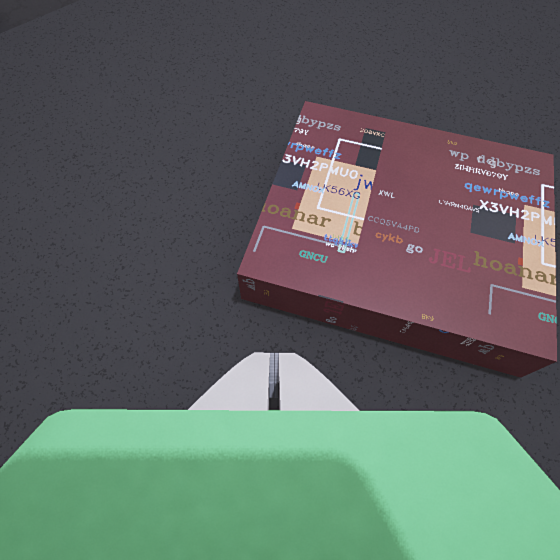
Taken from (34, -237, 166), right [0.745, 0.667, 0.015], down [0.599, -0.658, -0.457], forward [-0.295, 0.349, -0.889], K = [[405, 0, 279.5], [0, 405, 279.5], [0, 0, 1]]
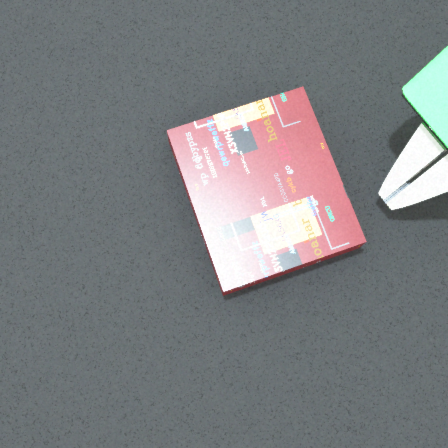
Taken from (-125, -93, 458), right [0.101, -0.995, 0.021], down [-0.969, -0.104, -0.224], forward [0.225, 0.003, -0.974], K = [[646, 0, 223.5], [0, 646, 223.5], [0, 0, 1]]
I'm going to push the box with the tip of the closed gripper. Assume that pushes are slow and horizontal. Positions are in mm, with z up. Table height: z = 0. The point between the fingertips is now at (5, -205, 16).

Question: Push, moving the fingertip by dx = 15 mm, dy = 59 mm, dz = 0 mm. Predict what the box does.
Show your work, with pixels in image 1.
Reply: The push goes from (274, 359) to (397, 280).
In image 1, it goes mostly right.
The center of mass is at (401, 224). Projected to the push's height, it's at (404, 219).
The push's line passes below the center of mass.
Pushing right, below the center of mass, turns it counterclockwise.
Answer: It slides, and turns counterclockwise by about 15° (seen from above).

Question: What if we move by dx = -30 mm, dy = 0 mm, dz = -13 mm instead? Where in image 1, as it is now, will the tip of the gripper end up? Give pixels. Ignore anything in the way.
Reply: (221, 321)

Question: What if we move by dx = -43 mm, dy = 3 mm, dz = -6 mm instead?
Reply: (203, 291)

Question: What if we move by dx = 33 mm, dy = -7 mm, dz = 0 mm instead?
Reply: (331, 435)

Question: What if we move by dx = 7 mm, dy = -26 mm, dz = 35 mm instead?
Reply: (228, 409)

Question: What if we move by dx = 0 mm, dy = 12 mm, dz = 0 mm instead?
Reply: (295, 336)
